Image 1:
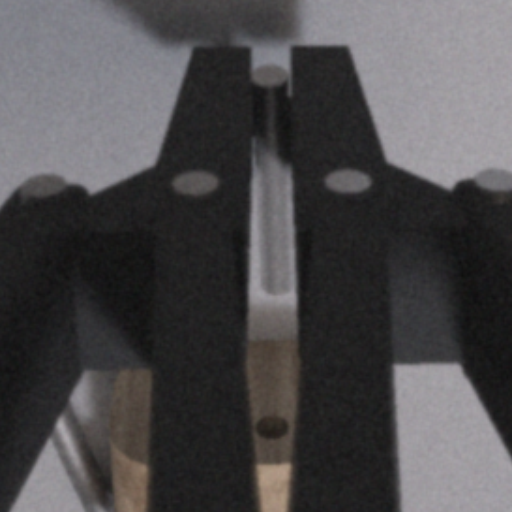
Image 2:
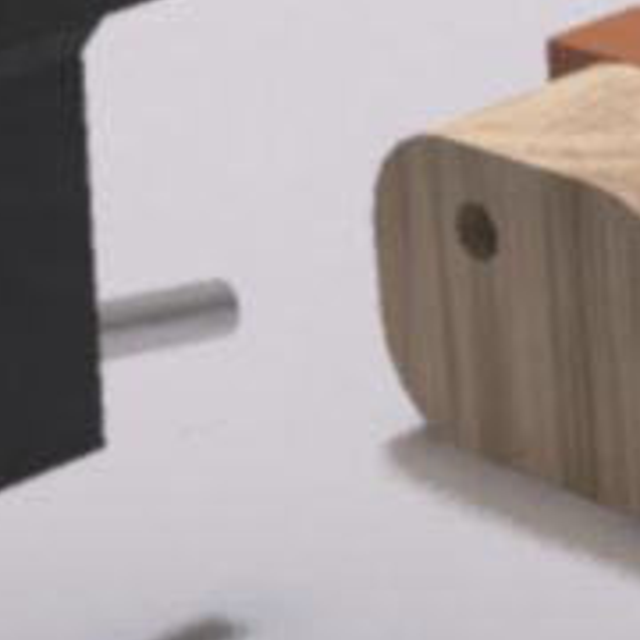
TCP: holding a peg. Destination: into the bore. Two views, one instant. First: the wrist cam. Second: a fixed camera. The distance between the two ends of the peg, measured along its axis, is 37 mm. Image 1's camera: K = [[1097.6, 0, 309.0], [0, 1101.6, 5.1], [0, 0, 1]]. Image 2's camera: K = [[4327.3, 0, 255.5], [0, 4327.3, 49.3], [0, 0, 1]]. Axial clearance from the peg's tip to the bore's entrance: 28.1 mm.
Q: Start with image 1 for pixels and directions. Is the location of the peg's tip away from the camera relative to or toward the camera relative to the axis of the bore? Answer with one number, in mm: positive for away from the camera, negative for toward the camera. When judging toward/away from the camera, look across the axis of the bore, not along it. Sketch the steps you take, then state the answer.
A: Image 1: tip at (277, 283), bore at (272, 427)
Image 2: tip at (220, 307), bore at (476, 231)
Let g be the gap along the axis, d the offset away from image 1's camera, and s the offset to the right in image 1
s ≈ 1.0 mm
In image 1 it looks 20.0 mm out along the axis: 0.76 g + 0.65 d = 20.0
In image 2 it looks -2.1 mm across the axis (down is positive): 0.87 d - 0.49 s = -2.1
Solving: g = 27.9 mm, d = -1.9 mm
Answer: -1.9
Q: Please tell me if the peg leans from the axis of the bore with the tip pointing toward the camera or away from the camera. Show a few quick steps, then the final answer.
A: Tip at (277, 283)
30 mm back along its center line: (271, 119)
If it were straight, that would be at (276, 100)
The difference has a component of 16.1 px toward the camera
At about 3.11 px/mm, that's 16.1 / 3.11 = 5.2 mm
Its back end leans asin(5.2 / 30) = 10° that way, so its tip points away from the camera
Answer: Away
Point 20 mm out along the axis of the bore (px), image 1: (271, 321)
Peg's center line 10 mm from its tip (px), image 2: (128, 326)
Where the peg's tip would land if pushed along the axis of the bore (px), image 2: (467, 209)
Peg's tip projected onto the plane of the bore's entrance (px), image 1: (278, 435)
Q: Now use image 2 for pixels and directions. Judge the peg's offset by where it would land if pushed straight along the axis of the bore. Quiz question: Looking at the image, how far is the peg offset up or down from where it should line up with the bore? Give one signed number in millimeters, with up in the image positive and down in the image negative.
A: +2.1 mm
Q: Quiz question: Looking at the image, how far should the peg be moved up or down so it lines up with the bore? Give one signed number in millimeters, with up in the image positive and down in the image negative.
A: -2.1 mm
